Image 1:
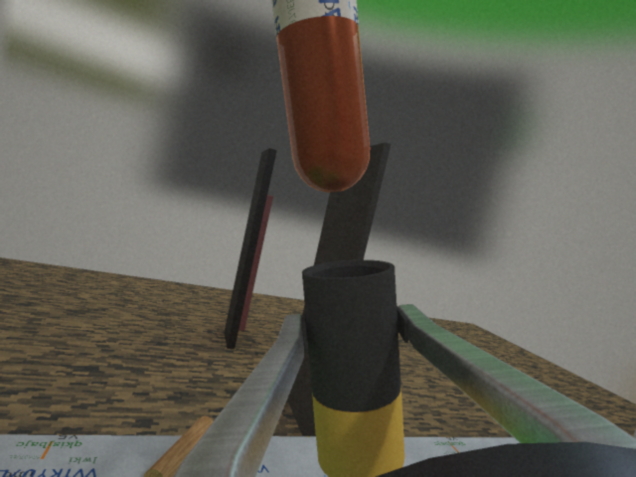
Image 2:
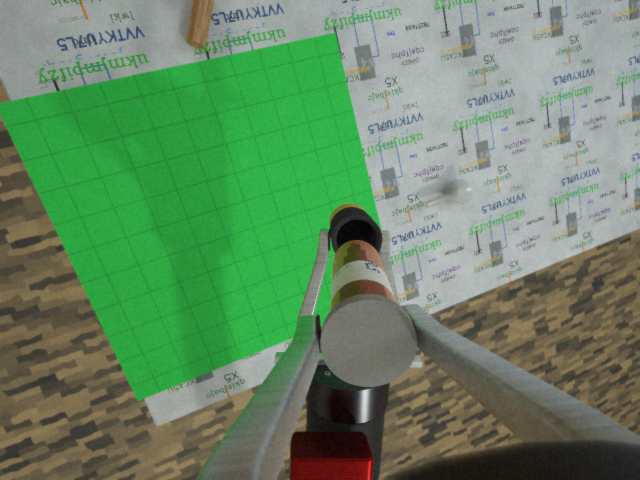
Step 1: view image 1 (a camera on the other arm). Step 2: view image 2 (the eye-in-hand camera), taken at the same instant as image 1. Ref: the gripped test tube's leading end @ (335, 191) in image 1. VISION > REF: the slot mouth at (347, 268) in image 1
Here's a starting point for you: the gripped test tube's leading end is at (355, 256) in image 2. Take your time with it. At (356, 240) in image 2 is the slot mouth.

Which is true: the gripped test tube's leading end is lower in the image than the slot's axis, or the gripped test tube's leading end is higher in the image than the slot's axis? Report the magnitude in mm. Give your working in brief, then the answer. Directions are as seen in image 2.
Leading end at (355, 256), slot at (356, 240)
Gap along the axis ≈ 29.4 mm
Pushed straight in, it lands at (352, 246)
Its miss has a component of 6.7 px toward the bottom of the picture
Scale that way ≈ 1.4 px/mm
Offset = 6.7 / 1.4 = 4.8 mm
=> 4.8 mm lower

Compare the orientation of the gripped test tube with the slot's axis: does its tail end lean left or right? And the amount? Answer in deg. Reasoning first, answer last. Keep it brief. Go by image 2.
Leading end at (355, 256)
50 mm back along its center line: (359, 285)
If it were straight, that would be at (364, 281)
The difference has a component of 4.7 px left
At about 2.05 px/mm, that's 4.7 / 2.05 = 2.3 mm
Its tail end leans asin(2.3 / 50) = 3° that way, so its leading end points right
=> 3° left

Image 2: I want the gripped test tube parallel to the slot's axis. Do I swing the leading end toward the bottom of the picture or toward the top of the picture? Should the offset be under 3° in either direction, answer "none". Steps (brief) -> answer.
Leading end at (355, 256)
50 mm back along its center line: (359, 285)
If it were straight, that would be at (364, 281)
The difference has a component of 4.2 px toward the bottom of the picture
At about 1.96 px/mm, that's 4.2 / 1.96 = 2.1 mm
Its tail end leans asin(2.1 / 50) = 2° that way, so its leading end points toward the top of the picture
=> none

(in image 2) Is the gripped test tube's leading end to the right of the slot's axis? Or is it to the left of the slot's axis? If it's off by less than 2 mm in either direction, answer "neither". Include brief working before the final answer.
Leading end at (355, 256), slot at (356, 240)
Gap along the axis ≈ 29.4 mm
Pushed straight in, it lands at (352, 246)
Its miss has a component of 4.6 px left
Scale that way ≈ 1.44 px/mm
Offset = 4.6 / 1.44 = 3.2 mm
=> Left

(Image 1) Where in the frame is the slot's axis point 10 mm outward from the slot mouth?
(345, 242)

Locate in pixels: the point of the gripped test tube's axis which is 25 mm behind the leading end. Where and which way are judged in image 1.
(327, 119)

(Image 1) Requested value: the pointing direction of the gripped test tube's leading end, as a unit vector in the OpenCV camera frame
[0.12, 0.98, 0.17]

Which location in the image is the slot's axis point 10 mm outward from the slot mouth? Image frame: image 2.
(358, 243)

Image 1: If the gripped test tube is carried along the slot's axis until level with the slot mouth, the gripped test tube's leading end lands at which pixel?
(341, 271)
